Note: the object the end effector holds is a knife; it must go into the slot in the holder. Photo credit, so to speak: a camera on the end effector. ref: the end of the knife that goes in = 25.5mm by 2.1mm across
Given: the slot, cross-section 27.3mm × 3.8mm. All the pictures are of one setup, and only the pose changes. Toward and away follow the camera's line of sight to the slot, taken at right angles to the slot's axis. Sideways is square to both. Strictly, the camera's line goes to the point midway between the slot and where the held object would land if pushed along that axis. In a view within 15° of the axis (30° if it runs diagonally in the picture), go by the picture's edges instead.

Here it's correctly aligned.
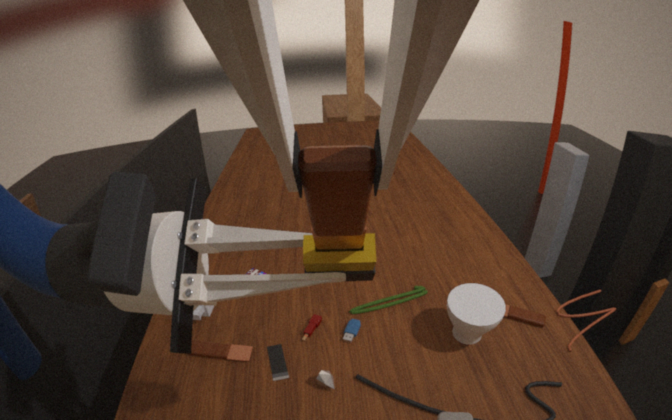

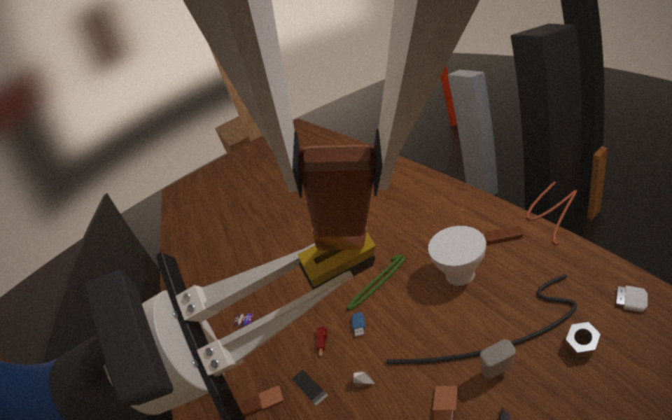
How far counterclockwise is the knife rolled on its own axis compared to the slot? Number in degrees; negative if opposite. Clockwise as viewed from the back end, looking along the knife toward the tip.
-28
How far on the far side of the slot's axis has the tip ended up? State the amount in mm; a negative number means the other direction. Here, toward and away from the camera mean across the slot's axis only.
0
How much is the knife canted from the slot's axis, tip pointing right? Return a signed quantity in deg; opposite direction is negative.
0
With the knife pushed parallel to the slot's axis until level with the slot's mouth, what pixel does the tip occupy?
(340, 249)
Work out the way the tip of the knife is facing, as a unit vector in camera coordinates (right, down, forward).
[0.02, 0.41, 0.91]

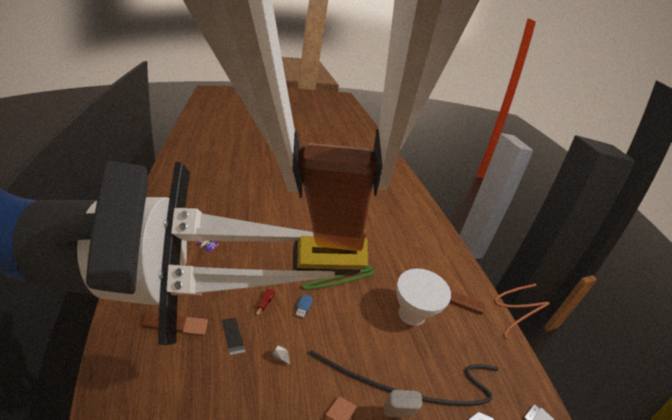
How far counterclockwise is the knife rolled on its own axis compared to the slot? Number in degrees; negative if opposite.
-8
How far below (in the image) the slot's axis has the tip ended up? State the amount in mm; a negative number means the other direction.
1
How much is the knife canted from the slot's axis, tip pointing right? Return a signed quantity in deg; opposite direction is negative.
12
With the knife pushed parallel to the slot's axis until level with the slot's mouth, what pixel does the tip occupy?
(334, 252)
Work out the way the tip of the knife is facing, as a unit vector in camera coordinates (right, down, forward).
[0.02, 0.40, 0.92]

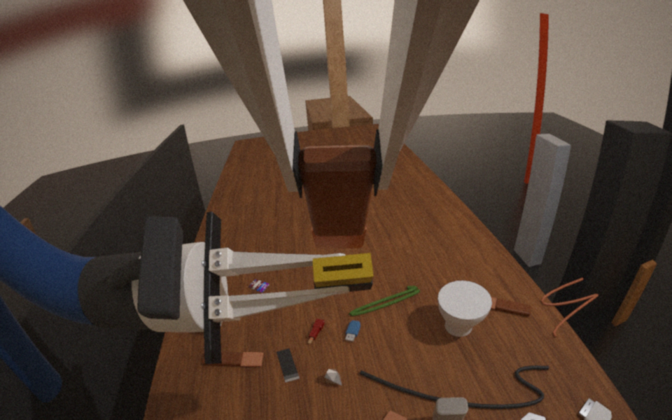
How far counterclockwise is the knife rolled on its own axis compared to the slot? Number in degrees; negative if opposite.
-4
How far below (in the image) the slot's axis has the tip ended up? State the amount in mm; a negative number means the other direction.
0
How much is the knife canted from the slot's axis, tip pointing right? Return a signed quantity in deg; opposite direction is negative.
0
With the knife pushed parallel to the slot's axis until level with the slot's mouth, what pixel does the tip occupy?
(339, 268)
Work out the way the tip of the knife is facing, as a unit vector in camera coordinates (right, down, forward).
[0.02, 0.40, 0.92]

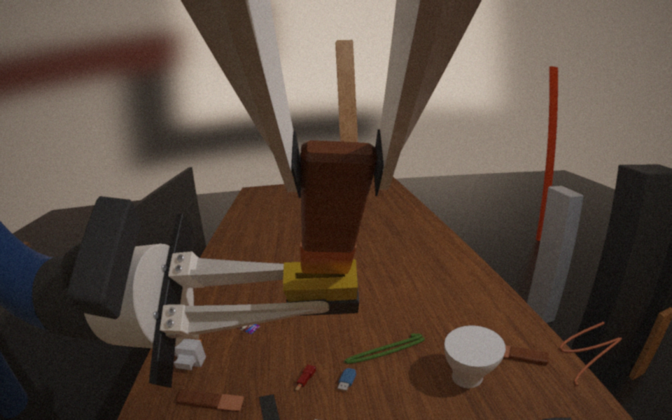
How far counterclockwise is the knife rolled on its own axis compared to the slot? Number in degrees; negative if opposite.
-2
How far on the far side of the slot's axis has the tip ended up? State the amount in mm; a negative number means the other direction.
-1
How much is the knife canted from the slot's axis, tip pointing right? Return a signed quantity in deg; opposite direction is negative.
-6
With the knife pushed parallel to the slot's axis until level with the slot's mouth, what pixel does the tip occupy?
(325, 275)
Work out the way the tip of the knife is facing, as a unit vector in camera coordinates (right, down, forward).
[-0.07, 0.56, 0.82]

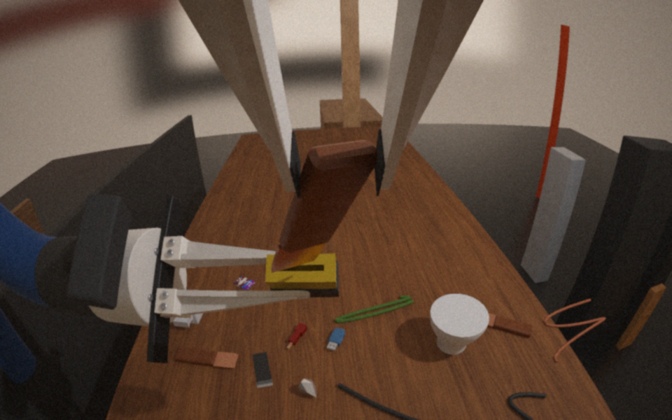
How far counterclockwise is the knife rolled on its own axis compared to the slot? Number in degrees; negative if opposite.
22
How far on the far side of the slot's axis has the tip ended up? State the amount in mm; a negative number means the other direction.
-1
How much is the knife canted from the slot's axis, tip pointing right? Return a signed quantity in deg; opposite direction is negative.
-19
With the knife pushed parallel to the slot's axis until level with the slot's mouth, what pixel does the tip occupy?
(296, 272)
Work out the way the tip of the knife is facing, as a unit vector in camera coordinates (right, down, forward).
[-0.28, 0.51, 0.81]
